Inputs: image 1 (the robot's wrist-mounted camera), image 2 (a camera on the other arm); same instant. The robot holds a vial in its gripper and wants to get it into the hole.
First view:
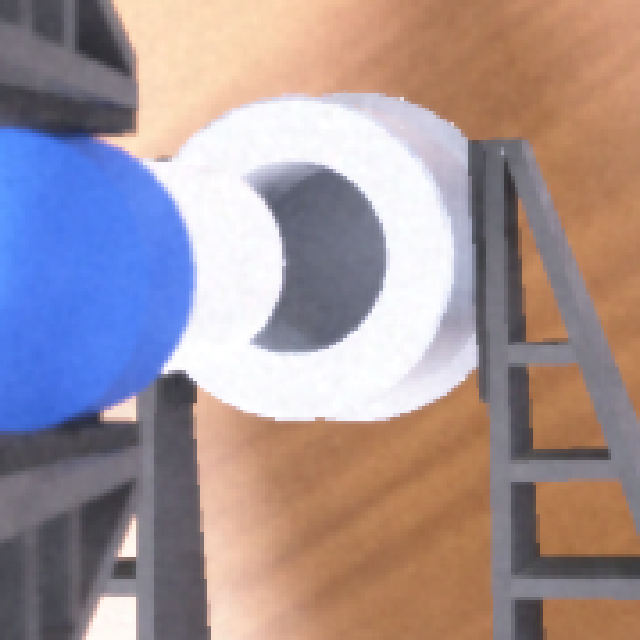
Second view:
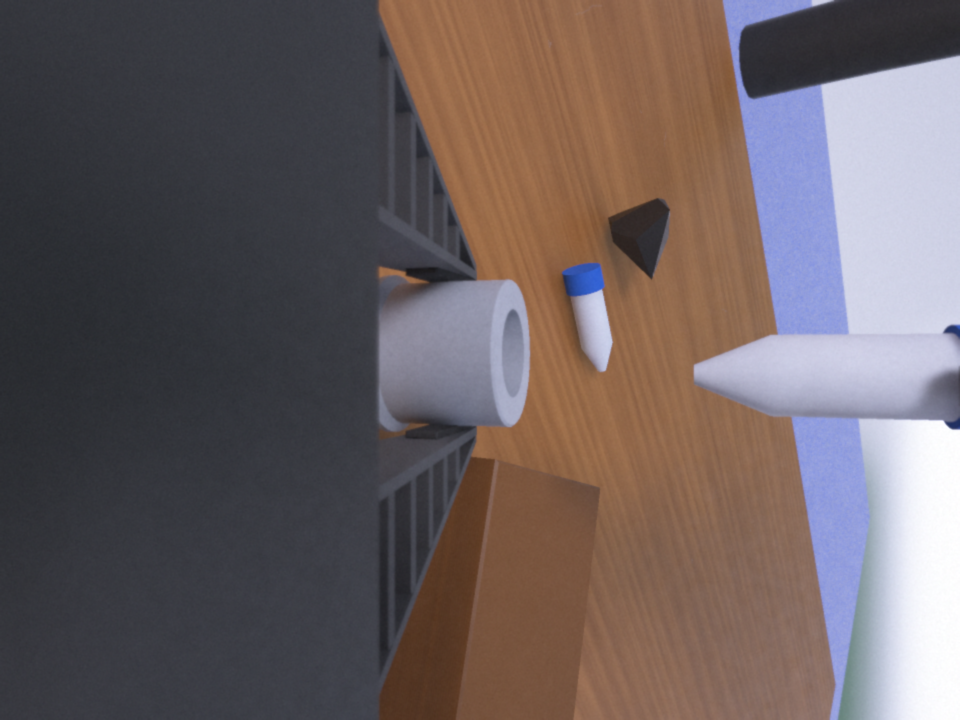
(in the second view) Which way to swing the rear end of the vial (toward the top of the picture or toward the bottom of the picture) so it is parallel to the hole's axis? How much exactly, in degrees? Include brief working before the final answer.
Tip at (694, 374)
30 mm back along its center line: (919, 376)
If it were straight, that would be at (918, 376)
The difference has a component of 0.2 px toward the bottom of the picture
At about 7.11 px/mm, that's 0.2 / 7.11 = 0.0 mm
Its rear end leans asin(0.0 / 30) = 0° that way
Answer: 0 deg
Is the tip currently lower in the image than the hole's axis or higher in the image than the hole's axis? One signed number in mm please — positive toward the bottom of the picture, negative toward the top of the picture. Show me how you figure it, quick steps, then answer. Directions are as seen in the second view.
Tip at (694, 374), hole at (513, 353)
Gap along the axis ≈ 28.9 mm
Pushed straight in, it lands at (513, 372)
Its miss has a component of 19.6 px toward the bottom of the picture
Scale that way ≈ 5.94 px/mm
Offset = 19.6 / 5.94 = 3.3 mm
Answer: 3.3
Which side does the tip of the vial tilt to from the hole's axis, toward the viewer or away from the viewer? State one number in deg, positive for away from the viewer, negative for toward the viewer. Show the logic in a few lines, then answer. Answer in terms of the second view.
Tip at (694, 374)
30 mm back along its center line: (919, 376)
If it were straight, that would be at (918, 376)
The difference has a component of 1.6 px toward the viewer
At about 2.28 px/mm, that's 1.6 / 2.28 = 0.7 mm
Its rear end leans asin(0.7 / 30) = 1° that way, so its tip points away from the viewer
Answer: 1
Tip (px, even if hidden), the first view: (233, 258)
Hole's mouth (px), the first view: (292, 257)
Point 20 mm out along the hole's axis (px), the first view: (221, 258)
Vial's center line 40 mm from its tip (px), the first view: (18, 279)
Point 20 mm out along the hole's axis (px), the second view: (635, 353)
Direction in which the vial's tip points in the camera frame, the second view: [-0.94, 0.00, 0.33]
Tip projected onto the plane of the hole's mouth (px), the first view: (334, 257)
